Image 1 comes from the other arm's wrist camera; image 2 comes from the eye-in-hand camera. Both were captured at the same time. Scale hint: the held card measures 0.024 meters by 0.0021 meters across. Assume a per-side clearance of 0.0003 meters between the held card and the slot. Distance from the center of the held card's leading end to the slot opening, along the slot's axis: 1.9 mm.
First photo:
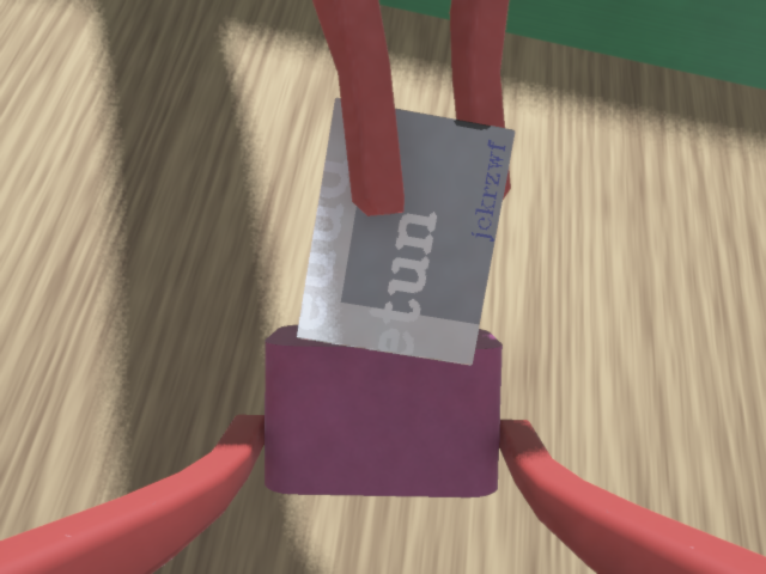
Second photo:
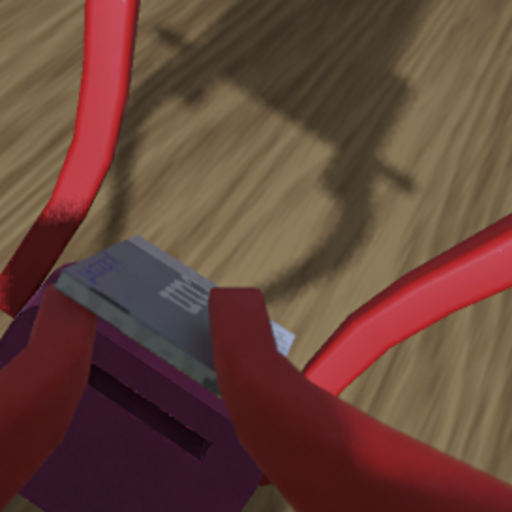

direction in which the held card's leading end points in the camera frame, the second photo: [0.20, 0.04, 0.98]

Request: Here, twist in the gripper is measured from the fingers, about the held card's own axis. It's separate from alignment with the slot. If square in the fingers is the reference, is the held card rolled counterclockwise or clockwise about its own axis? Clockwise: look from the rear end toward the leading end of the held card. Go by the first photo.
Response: clockwise

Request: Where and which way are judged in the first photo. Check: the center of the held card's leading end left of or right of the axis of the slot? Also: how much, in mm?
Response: 0.6 mm left

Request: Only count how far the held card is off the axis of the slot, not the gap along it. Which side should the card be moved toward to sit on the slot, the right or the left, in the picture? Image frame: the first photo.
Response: right
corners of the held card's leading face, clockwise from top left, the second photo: (137, 234), (295, 335), (287, 349), (129, 247)
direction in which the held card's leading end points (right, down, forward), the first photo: [-0.17, 0.98, 0.09]
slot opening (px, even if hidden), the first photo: (389, 341)
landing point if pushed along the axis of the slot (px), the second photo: (211, 286)
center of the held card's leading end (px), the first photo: (384, 350)
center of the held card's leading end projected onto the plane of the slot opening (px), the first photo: (384, 364)

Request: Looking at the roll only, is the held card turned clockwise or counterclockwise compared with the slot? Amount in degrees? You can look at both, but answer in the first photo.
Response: 3 degrees counterclockwise
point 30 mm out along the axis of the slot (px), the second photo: (90, 506)
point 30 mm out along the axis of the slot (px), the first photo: (392, 158)
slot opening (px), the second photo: (128, 400)
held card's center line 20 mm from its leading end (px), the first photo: (409, 205)

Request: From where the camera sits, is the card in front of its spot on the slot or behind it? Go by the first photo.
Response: in front

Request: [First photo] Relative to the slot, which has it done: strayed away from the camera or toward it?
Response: toward
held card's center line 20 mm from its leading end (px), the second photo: (180, 320)
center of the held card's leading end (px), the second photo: (211, 290)
